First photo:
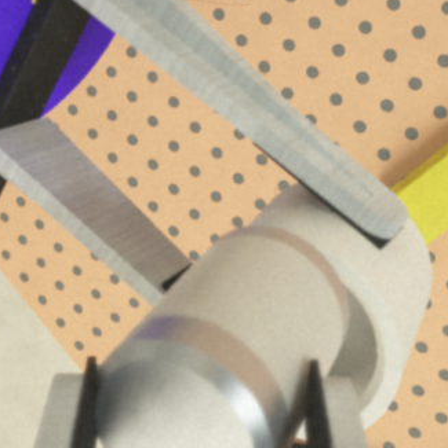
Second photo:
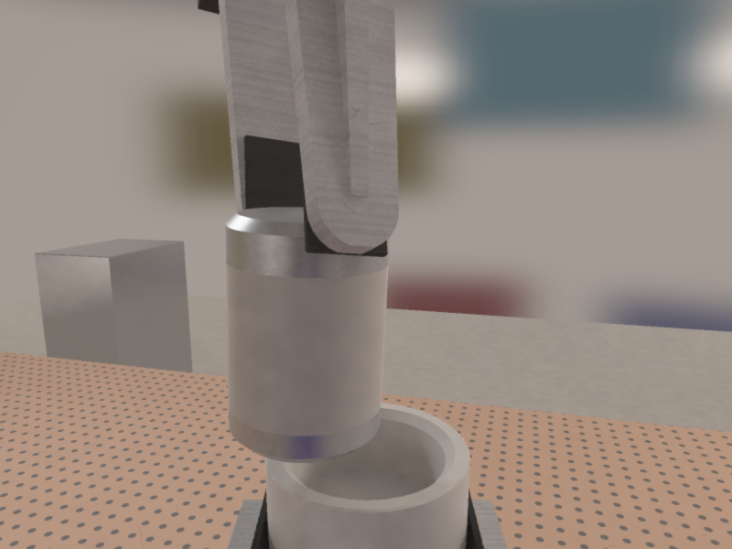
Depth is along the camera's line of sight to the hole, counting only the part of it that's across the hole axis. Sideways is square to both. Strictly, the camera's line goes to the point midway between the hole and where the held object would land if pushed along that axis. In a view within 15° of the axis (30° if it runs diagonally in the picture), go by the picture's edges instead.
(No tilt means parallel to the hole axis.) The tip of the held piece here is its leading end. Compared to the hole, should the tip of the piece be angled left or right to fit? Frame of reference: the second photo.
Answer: Right.
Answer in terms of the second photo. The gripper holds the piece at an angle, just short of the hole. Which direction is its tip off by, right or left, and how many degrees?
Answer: Left, 2 degrees
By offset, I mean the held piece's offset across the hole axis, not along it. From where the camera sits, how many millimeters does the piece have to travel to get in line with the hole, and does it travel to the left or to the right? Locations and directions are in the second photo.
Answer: 13.1 mm, to the right
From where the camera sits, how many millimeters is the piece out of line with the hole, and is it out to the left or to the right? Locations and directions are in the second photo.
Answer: 13.1 mm, to the left
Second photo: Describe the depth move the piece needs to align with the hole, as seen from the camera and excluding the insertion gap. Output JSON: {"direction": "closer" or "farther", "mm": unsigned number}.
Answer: {"direction": "farther", "mm": 7.5}
